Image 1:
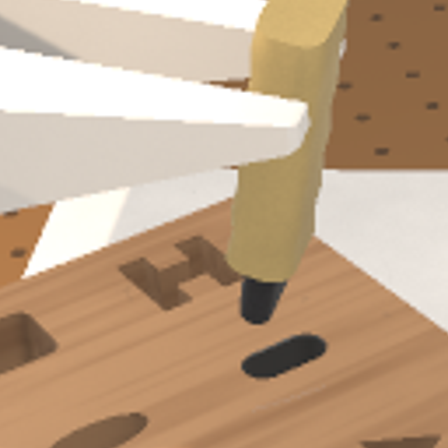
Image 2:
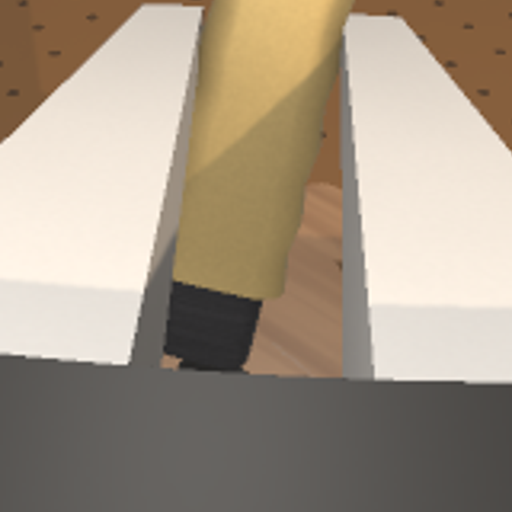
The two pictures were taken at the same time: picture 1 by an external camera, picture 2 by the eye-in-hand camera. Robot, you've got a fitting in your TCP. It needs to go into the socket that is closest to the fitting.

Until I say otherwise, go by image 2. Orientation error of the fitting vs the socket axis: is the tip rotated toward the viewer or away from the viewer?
Toward
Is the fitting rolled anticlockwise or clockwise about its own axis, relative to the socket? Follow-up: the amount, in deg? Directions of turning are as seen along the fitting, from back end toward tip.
Anticlockwise, 38°
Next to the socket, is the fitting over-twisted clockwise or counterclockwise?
counterclockwise
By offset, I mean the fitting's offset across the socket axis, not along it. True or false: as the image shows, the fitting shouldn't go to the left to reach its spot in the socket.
True
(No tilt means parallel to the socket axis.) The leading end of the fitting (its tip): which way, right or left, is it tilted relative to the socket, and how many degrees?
Left, 12°
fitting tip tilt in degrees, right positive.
-12
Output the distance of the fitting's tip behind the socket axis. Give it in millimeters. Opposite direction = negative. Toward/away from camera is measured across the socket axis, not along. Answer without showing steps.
-3.4
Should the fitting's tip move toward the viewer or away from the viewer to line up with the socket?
Away
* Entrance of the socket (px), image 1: (284, 356)
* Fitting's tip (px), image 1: (263, 297)
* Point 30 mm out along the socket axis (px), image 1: (271, 190)
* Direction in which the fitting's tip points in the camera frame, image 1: [-0.08, 0.75, 0.66]
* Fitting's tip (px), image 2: (200, 353)
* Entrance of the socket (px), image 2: (223, 381)
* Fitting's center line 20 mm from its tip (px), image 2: (231, 219)
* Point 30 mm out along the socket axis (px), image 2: (223, 209)
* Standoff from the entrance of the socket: 8.7 mm
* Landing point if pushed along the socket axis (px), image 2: (200, 399)
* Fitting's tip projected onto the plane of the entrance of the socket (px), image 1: (266, 343)
